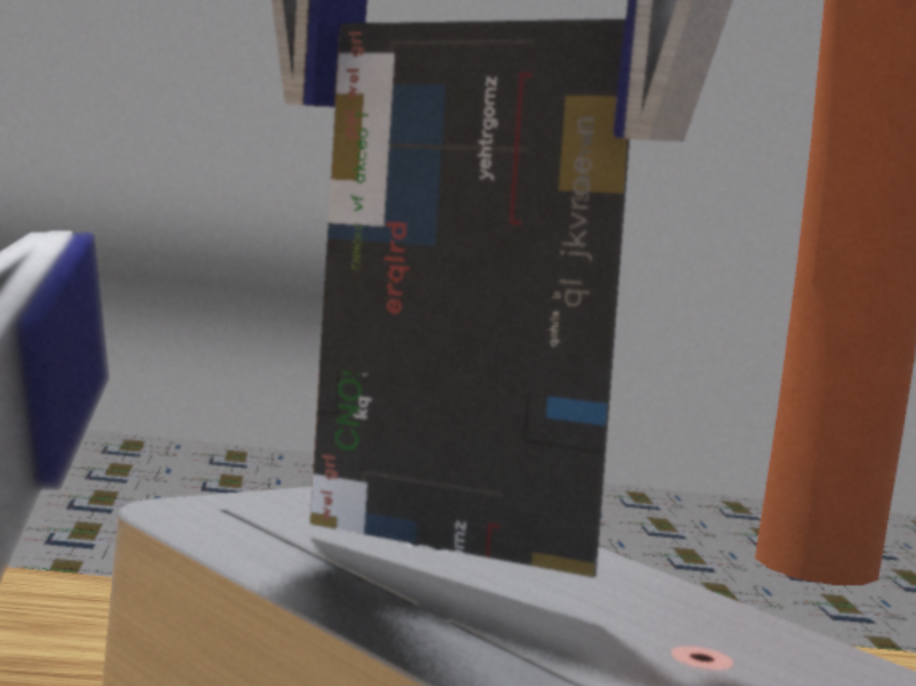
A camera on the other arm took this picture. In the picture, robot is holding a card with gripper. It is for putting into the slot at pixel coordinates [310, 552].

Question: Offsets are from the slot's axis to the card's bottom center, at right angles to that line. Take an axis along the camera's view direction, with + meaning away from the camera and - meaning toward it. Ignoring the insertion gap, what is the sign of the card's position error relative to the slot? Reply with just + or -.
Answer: -
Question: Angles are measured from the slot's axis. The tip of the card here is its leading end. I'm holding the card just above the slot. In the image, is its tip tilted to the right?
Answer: Yes
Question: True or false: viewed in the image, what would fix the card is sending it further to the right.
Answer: False
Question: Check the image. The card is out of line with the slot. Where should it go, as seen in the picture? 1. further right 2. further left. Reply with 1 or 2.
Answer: 2
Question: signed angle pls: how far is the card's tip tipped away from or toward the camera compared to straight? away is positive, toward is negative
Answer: -4°
